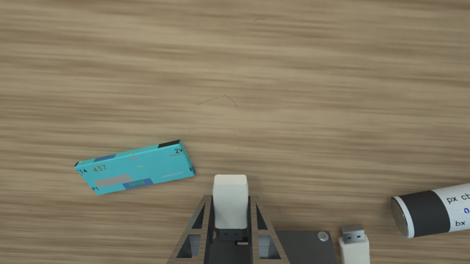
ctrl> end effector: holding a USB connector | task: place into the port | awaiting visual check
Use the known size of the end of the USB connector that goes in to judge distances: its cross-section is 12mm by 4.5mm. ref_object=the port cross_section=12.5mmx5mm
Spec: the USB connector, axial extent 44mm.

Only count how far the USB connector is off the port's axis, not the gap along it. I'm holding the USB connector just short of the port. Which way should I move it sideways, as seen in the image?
Right.
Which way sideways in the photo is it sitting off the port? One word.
left
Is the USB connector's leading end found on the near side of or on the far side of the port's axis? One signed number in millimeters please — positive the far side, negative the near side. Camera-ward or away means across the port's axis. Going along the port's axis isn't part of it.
-1.8
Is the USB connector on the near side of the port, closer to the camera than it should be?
Yes
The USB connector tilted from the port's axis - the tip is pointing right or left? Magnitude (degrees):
0°
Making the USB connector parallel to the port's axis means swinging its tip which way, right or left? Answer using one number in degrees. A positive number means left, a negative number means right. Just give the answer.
0
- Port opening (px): [246, 241]
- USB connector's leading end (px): [231, 236]
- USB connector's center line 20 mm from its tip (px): [231, 213]
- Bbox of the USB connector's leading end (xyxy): [220, 233, 242, 240]
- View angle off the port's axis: 33°
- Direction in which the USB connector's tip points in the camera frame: [0.00, 0.82, 0.58]
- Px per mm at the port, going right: 1.8
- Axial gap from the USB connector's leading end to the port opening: 6.7 mm
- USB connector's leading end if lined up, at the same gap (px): [246, 234]
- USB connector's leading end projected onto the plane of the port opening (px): [231, 243]
